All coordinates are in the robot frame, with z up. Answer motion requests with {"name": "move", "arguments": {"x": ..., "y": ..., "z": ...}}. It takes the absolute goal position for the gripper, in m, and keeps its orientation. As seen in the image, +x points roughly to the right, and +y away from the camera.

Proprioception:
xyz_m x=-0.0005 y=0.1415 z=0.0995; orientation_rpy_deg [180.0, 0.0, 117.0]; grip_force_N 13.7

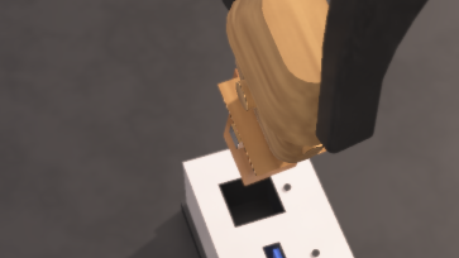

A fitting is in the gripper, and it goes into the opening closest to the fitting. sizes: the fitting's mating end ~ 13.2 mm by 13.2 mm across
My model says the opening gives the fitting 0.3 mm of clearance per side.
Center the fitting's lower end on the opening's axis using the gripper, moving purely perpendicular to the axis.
{"name": "move", "arguments": {"x": -0.0022, "y": 0.1430, "z": 0.0995}}
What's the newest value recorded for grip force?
13.7 N
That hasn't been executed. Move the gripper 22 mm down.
{"name": "move", "arguments": {"x": -0.0005, "y": 0.1415, "z": 0.0775}}
